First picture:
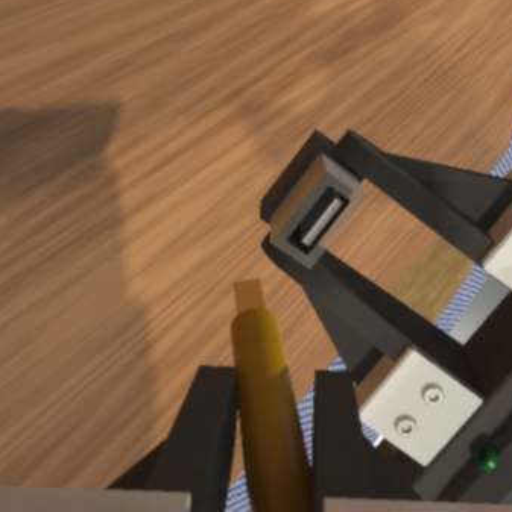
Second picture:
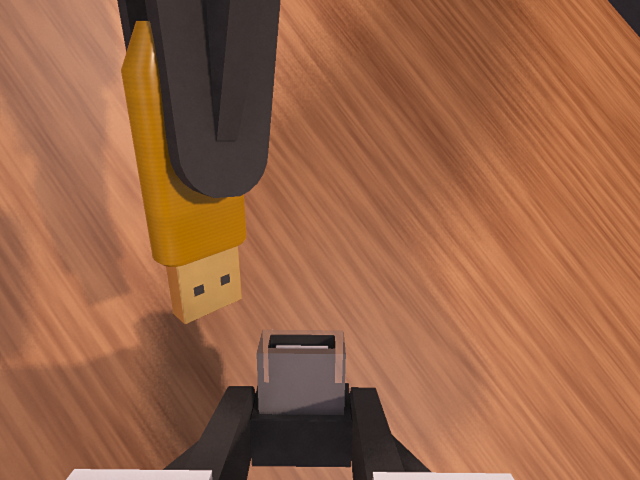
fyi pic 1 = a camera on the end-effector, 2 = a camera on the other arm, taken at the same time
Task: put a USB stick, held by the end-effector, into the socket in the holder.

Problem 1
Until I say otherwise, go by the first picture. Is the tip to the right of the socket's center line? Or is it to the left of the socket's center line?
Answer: Left
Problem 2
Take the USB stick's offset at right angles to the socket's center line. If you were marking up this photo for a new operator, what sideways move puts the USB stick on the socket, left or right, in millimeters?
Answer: Right, 11.9 mm
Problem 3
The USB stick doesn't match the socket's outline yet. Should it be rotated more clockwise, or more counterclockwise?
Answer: It should be rotated more clockwise.
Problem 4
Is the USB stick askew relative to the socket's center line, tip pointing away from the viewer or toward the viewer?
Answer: Toward
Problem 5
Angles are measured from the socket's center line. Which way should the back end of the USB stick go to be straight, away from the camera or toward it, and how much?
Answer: Toward the camera, 5 degrees.
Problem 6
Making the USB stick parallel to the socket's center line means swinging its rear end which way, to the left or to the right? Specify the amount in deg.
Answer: Left, 6 deg
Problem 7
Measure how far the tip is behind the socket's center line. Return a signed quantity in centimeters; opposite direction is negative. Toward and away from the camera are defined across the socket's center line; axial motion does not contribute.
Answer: 1.26
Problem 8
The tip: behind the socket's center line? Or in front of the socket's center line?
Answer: Behind
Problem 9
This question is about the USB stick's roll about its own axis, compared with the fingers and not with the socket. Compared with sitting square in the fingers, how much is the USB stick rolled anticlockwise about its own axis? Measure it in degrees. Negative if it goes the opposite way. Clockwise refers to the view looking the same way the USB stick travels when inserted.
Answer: 9
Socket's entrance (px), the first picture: (318, 221)
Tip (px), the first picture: (252, 310)
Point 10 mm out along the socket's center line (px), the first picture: (322, 243)
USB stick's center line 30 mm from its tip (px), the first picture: (273, 442)
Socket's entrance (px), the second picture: (302, 341)
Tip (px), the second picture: (208, 306)
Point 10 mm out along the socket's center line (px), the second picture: (302, 292)
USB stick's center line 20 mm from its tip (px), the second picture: (197, 205)
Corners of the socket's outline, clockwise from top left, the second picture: (270, 334), (334, 334), (335, 348), (267, 348)
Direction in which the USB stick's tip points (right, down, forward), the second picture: [-0.01, 0.90, 0.43]
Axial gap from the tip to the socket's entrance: 0.64 cm
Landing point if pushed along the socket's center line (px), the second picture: (210, 337)
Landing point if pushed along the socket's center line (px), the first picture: (252, 293)
